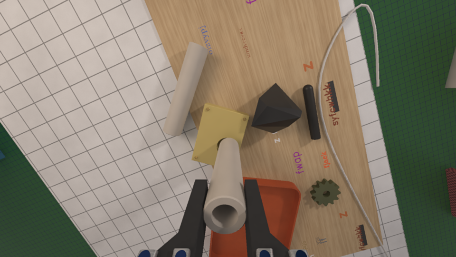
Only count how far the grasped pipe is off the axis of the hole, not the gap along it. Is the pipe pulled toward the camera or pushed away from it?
pulled

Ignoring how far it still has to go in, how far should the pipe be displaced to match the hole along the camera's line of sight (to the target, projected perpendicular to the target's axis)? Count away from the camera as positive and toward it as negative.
+2.7 mm

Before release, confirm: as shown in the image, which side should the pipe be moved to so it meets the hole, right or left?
Left

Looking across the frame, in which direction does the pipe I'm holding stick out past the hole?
To the right.
